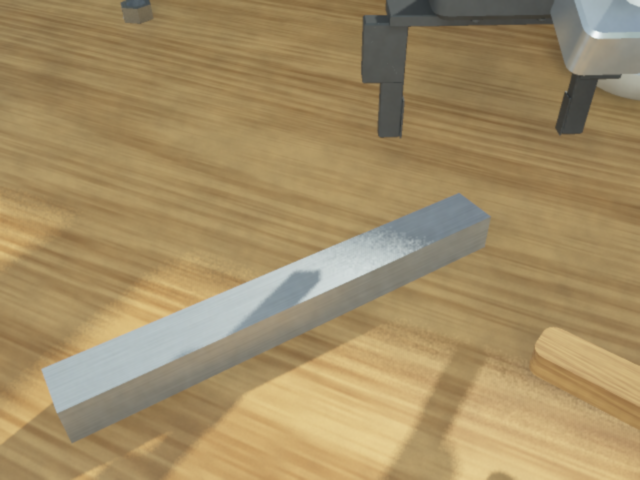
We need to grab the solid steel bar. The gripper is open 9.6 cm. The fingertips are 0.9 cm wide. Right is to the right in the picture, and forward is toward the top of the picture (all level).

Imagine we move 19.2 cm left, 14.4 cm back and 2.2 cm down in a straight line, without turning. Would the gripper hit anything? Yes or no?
No
